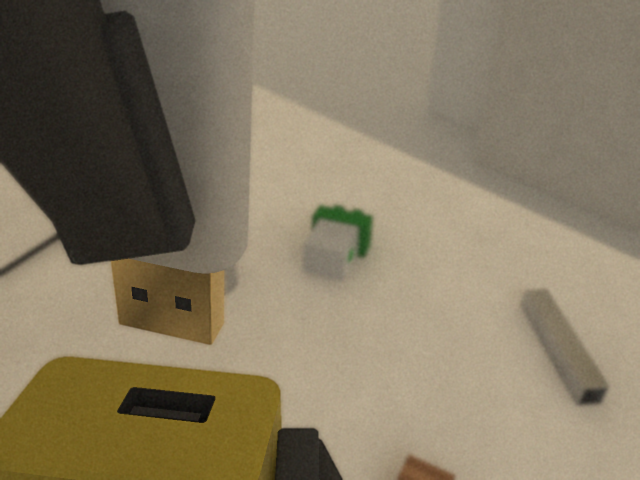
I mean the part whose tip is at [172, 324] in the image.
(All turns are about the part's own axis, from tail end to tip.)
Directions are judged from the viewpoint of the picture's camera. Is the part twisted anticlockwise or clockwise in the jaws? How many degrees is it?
15° clockwise
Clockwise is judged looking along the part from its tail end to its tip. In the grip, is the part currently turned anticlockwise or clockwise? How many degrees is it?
15° clockwise
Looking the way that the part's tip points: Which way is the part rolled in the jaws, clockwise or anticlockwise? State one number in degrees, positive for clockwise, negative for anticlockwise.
15
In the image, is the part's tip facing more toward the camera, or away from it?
away
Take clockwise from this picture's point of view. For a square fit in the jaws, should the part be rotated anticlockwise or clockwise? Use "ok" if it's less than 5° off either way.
anticlockwise
